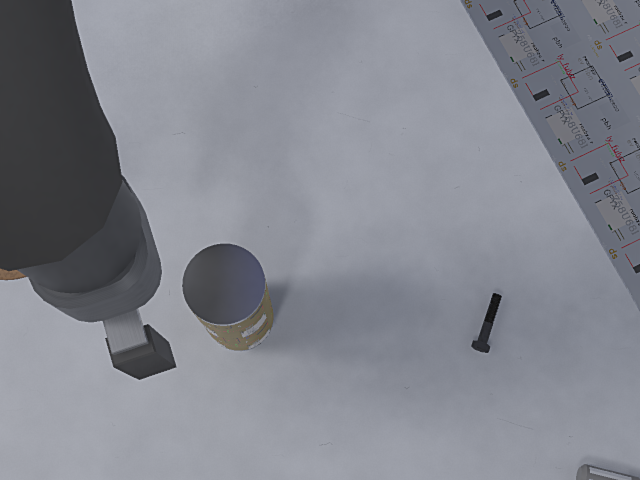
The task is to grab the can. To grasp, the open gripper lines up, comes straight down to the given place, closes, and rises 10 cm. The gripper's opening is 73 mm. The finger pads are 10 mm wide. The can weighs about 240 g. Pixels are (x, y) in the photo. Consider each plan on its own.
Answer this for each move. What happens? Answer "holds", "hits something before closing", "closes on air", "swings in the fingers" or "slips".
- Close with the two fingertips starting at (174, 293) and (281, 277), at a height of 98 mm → holds
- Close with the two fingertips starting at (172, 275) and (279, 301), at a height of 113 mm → holds
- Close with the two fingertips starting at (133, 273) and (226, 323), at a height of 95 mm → hits something before closing
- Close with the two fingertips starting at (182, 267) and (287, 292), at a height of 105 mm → holds
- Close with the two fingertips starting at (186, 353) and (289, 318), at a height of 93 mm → slips
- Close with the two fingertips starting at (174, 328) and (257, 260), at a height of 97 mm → holds
